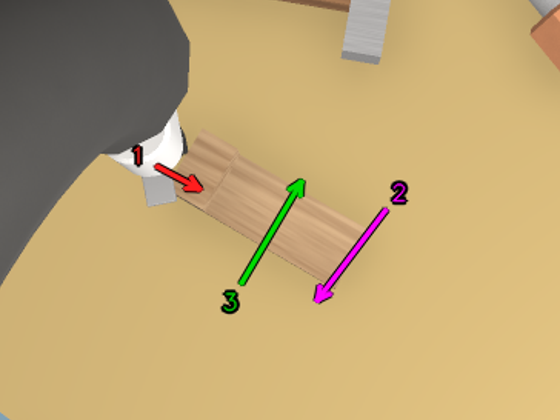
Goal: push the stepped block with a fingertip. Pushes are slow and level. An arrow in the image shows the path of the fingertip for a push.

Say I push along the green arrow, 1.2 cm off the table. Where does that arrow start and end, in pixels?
From (241, 283) to (301, 181)

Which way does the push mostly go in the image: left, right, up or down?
up

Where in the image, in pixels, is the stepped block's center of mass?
(252, 201)

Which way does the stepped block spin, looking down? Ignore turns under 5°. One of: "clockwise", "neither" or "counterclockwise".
counterclockwise
